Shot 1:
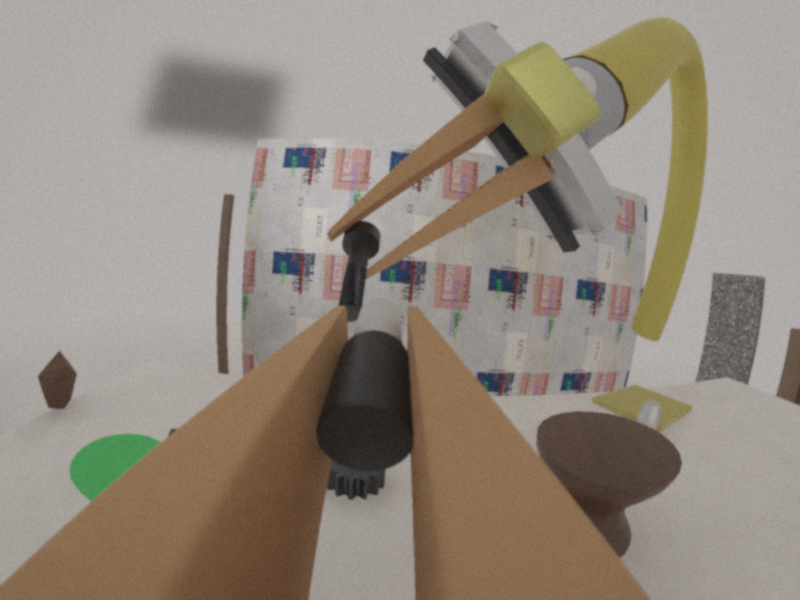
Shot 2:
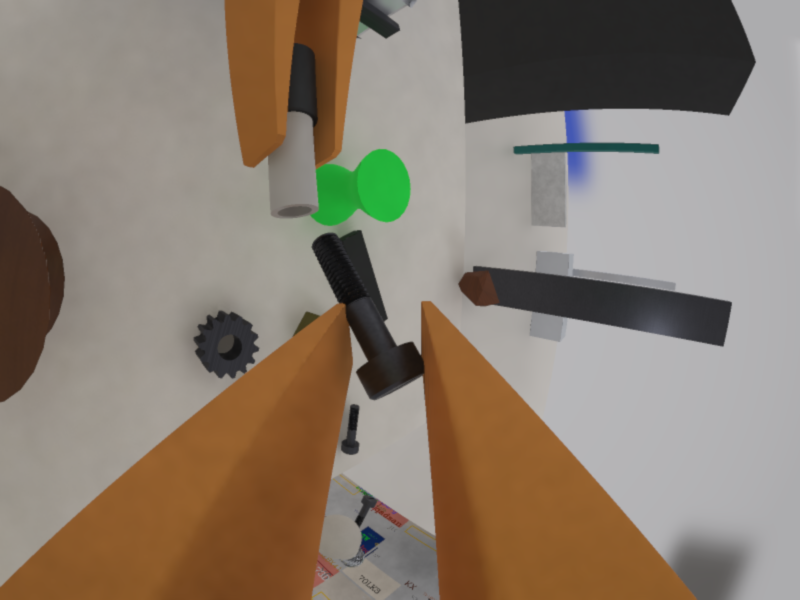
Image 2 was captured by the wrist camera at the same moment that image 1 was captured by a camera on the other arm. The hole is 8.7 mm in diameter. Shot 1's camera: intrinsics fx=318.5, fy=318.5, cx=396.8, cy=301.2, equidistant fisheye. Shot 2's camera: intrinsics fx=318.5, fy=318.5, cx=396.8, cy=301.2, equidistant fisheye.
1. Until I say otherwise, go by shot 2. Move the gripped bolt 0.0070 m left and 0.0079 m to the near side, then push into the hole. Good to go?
Not yet. Tilt the gripped bolt's tail end 16° left and 24° to the far side, pivoting on its tip. Then make that move, and guide it straight in.
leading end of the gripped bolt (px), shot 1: (348, 314)
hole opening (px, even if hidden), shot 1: (380, 317)
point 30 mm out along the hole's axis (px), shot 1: (384, 287)
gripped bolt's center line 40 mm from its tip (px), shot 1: (361, 238)
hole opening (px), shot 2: (294, 211)
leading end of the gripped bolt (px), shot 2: (324, 241)
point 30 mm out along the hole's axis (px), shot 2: (308, 332)
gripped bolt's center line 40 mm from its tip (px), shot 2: (394, 375)
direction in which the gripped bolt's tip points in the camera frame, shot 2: [-0.47, -0.83, 0.29]
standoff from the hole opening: 0.0070 m
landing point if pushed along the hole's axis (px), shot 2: (322, 216)
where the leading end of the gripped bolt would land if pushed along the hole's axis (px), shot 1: (345, 323)
